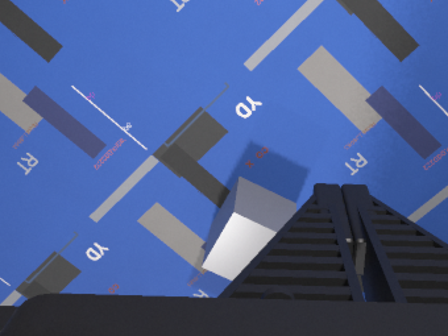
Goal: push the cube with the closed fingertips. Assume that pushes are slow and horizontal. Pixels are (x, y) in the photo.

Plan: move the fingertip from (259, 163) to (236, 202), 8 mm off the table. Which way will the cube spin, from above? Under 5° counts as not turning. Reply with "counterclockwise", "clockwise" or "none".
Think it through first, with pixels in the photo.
In the photo, it goes mostly down.
The center of mass is at (251, 233). Projected to the push's height, it's at (252, 221).
The push's line passes left of the center of mass.
Pushing down, left of the center of mass, turns it counterclockwise.
Answer: counterclockwise
